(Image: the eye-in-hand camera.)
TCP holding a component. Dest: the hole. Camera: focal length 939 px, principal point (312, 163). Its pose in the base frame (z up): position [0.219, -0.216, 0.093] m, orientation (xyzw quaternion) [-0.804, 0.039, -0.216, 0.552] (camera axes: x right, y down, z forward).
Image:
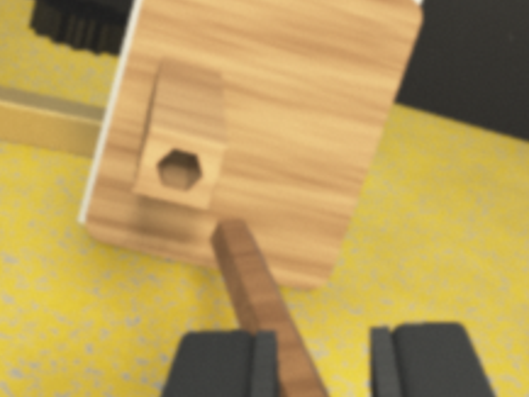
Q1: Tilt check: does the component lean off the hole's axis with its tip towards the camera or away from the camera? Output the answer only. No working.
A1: Away

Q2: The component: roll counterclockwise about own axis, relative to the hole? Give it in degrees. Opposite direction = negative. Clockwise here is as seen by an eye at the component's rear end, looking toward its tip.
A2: 20

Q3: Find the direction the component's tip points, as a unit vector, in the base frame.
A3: [0.12, 0.99, -0.11]

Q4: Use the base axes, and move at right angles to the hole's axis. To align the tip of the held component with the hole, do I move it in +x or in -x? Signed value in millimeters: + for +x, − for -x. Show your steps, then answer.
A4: Move right ≈ -8.7 mm, along [0.94, -0.20, 0.28]
Move away from the camera ≈ -11.7 mm, along [0.27, -0.06, -0.96]
x: -8.7 × 0.94 + -11.7 × 0.27 = -11.3 mm
So: -11.3

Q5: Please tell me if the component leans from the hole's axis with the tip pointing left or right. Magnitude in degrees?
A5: Left, 6°

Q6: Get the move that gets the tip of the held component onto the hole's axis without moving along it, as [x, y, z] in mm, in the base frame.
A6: [-11.4, 2.4, 8.8]

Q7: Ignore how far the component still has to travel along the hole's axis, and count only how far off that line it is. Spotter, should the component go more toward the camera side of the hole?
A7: Yes

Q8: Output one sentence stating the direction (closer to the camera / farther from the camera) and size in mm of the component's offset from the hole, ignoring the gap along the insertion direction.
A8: The component is 11.7 mm farther from the camera.
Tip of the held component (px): (230, 236)
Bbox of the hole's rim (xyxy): [156, 148, 203, 191]
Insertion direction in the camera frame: [-0.11, -0.34, 0.93]
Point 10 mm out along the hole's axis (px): (178, 192)
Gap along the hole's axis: 1.9 mm
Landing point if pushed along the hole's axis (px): (230, 231)
